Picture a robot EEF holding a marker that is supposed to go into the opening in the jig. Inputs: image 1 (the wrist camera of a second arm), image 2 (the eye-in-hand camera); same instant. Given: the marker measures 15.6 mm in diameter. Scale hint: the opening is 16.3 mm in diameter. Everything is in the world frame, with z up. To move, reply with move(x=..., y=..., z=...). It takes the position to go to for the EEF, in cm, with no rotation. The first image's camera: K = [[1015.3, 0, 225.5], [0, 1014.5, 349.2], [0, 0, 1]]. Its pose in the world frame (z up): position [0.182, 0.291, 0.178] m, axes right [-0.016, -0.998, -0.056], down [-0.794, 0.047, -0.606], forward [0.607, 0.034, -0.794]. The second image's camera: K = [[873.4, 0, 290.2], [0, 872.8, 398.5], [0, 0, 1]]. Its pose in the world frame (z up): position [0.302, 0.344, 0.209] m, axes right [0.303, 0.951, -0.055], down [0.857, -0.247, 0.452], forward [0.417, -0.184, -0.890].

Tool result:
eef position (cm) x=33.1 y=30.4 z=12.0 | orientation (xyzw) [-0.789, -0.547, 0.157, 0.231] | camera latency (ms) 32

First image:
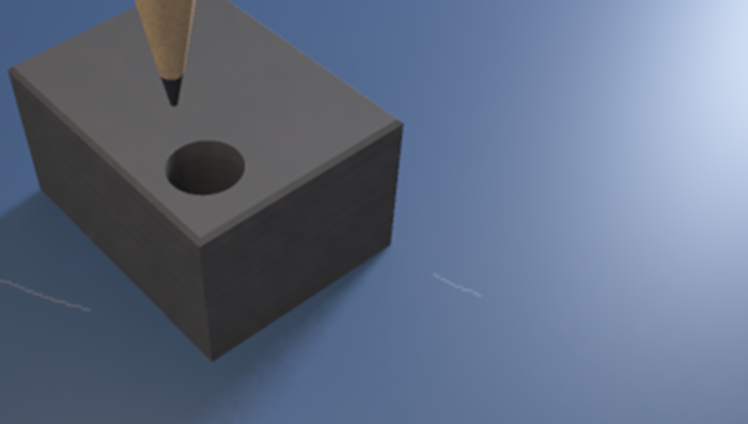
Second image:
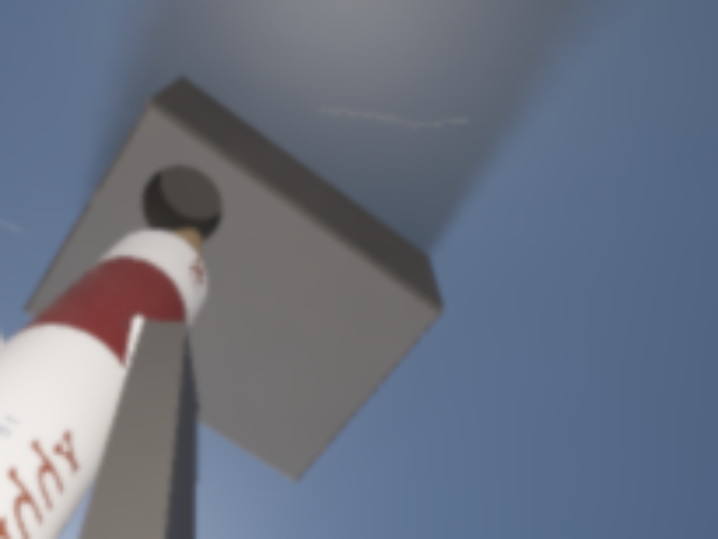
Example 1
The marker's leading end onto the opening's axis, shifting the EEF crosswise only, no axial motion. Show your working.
Now at x=33.1 y=30.4 z=12.0
Move by x=-0.2 y=-0.5 z=0.0
x: 33.1 - 0.2 = 32.9
y: 30.4 - 0.5 = 29.9
z: 12.0 + 0.0 = 12.0
Final answer: move(x=32.9, y=29.9, z=12.0)
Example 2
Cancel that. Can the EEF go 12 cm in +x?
move(x=45.1, y=30.4, z=12.0)
